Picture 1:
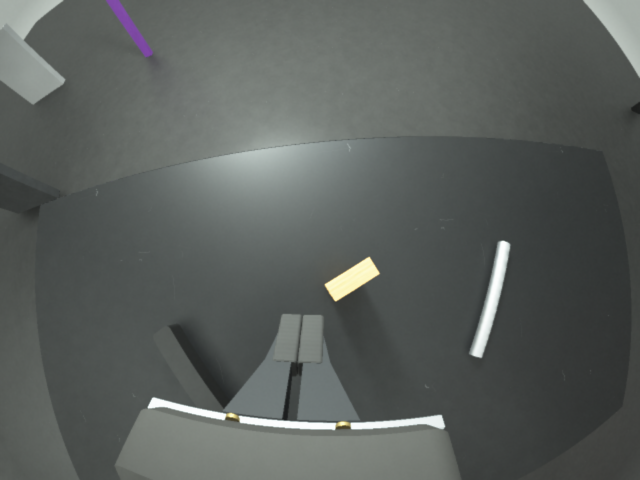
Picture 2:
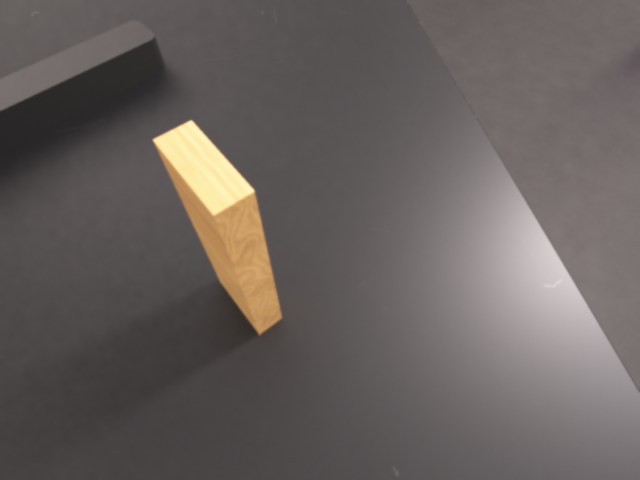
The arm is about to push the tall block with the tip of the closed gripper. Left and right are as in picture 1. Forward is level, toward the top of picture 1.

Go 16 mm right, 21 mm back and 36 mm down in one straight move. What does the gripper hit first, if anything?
Nothing
